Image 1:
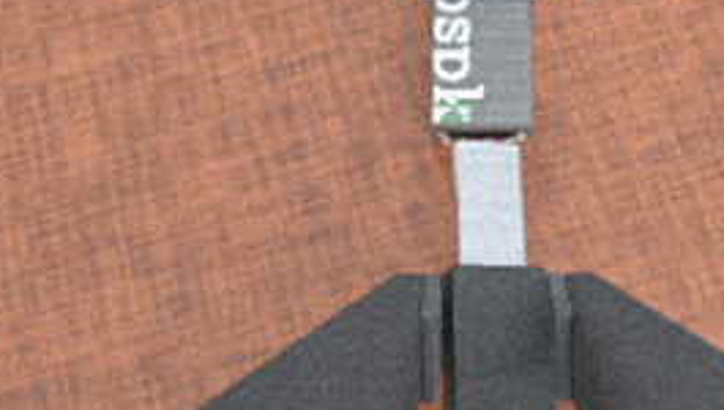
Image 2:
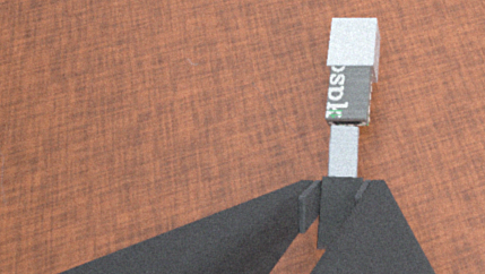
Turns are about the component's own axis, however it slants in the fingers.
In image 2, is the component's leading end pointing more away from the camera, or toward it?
Away

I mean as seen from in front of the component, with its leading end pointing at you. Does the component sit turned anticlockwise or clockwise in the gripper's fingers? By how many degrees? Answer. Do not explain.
15° anticlockwise

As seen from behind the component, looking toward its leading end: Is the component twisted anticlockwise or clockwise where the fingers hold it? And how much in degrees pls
15° clockwise

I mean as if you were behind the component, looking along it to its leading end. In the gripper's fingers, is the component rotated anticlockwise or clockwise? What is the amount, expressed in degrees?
15° clockwise

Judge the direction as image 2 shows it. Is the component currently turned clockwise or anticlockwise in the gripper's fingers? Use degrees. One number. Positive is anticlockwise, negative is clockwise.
-15

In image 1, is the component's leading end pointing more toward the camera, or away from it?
Away
